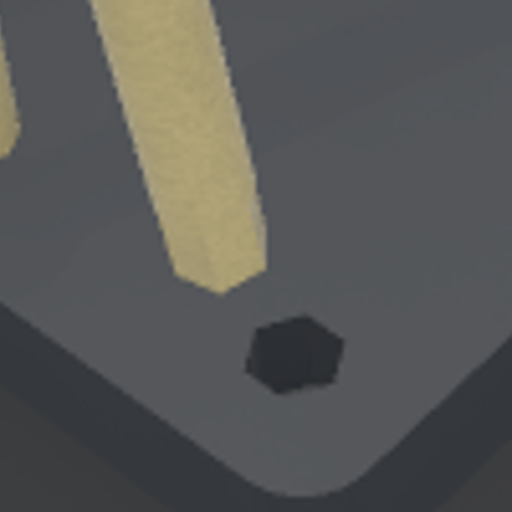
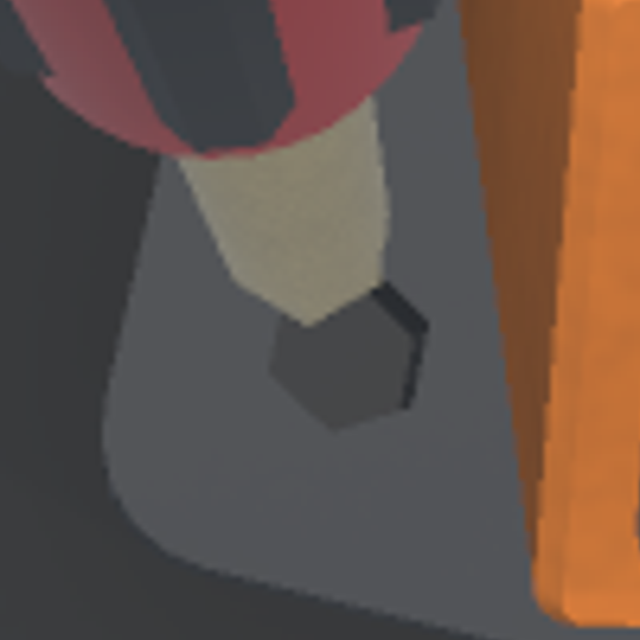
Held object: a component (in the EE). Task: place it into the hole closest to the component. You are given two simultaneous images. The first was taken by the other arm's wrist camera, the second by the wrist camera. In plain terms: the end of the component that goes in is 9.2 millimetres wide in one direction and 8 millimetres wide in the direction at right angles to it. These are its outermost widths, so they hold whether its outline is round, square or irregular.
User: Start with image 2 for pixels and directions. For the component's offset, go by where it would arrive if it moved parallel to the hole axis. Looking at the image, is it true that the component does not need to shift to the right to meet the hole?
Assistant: No

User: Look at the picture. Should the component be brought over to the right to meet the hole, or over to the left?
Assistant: right

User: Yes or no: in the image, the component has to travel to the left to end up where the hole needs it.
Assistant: No

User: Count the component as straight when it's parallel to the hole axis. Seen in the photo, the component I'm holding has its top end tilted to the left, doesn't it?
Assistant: Yes

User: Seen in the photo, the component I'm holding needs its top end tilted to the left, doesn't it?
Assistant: No

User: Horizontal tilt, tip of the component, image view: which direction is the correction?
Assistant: Left

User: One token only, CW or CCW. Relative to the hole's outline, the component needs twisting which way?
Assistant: CW

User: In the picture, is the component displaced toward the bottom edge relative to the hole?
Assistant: No

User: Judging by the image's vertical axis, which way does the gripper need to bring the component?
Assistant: Down
